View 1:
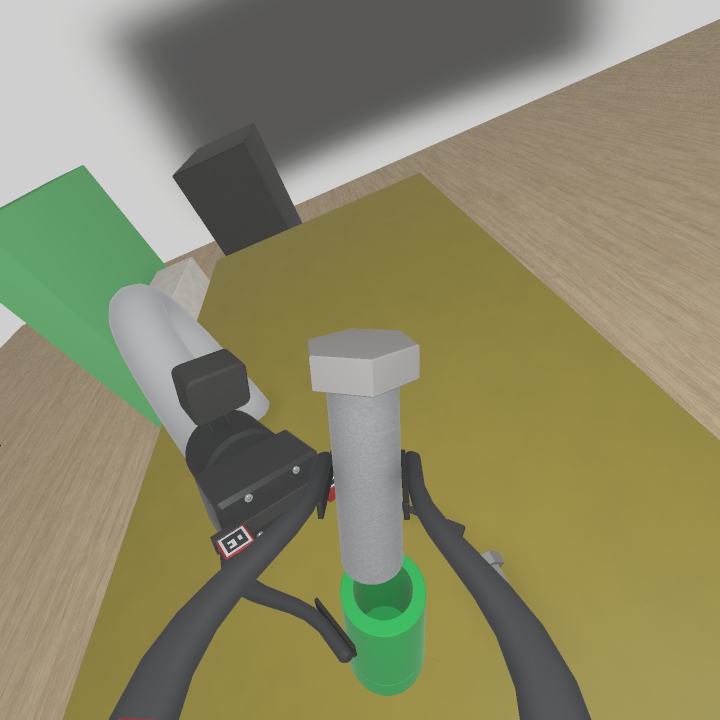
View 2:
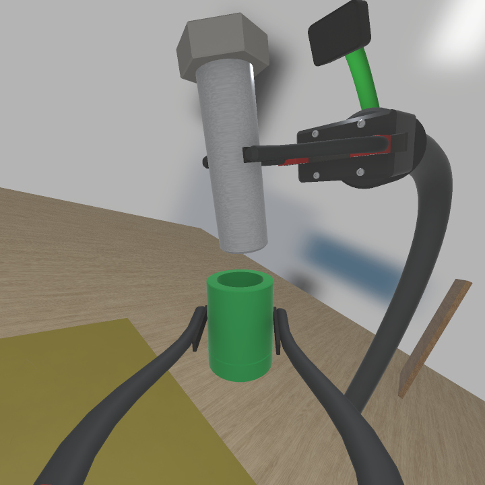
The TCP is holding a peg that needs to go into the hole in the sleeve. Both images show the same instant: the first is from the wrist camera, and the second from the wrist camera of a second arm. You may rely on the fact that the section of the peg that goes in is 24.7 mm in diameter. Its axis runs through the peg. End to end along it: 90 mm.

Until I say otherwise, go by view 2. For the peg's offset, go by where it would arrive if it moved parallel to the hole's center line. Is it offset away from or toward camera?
Toward
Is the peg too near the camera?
Yes
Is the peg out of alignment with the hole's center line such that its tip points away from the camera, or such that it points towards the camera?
Away
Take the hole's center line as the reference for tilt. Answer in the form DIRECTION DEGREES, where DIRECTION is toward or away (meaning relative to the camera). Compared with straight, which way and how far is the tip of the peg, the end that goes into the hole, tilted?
away 6
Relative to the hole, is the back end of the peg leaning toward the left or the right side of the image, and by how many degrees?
Toward the left side, 6 degrees
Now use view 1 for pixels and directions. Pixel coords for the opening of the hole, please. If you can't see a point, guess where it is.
(382, 587)
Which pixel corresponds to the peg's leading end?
(372, 559)
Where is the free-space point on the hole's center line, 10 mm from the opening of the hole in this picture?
(381, 572)
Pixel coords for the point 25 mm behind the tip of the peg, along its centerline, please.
(369, 507)
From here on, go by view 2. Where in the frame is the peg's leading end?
(244, 246)
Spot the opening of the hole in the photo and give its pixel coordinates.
(240, 278)
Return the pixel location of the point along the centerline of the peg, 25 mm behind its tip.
(238, 198)
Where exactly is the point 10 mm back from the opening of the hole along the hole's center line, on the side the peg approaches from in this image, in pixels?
(240, 260)
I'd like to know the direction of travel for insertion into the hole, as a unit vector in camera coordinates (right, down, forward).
[0.00, 0.99, 0.16]
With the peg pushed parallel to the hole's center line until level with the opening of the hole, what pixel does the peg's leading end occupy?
(244, 280)
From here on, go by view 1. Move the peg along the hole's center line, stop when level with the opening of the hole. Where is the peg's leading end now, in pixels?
(374, 586)
